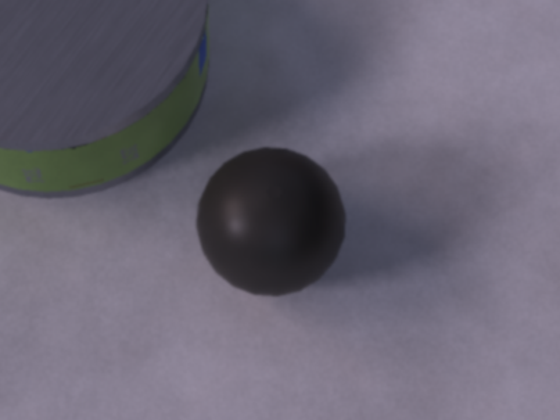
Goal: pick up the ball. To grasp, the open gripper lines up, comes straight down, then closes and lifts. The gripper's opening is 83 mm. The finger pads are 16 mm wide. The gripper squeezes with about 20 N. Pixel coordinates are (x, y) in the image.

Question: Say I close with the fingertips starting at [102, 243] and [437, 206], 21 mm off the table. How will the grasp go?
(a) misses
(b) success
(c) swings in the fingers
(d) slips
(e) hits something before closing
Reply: b
